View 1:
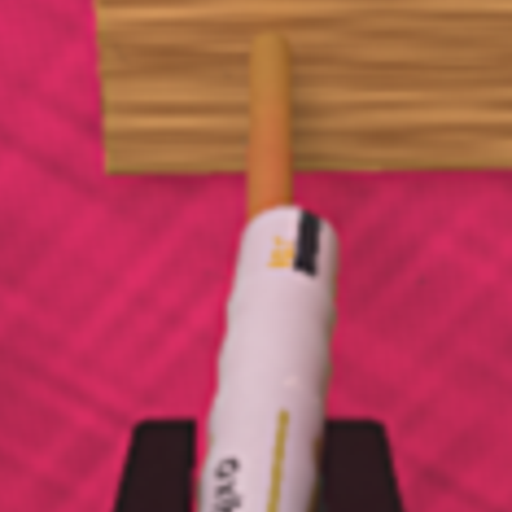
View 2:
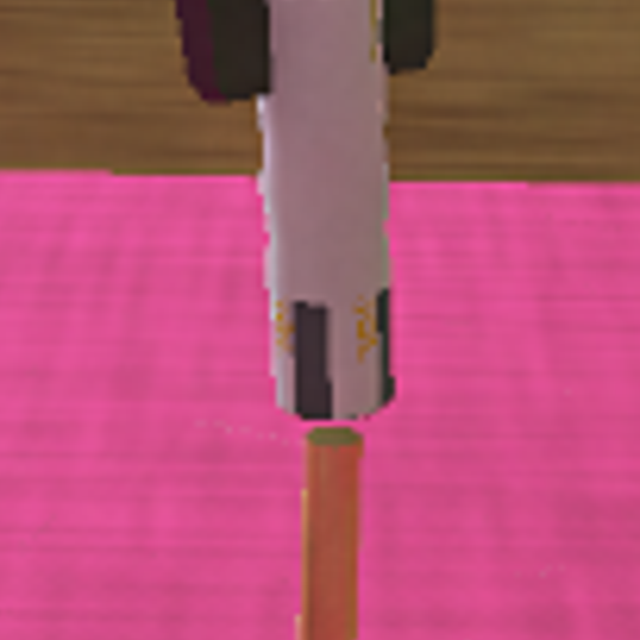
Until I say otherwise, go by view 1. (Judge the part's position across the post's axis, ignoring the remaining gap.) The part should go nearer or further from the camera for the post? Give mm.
Further, 3.0 mm.
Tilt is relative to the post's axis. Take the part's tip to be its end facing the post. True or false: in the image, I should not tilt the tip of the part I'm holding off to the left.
False
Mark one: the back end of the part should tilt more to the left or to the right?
right
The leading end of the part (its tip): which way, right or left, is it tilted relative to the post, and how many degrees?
Right, 5°
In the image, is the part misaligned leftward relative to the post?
No
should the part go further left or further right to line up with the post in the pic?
further left
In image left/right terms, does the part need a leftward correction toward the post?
Yes
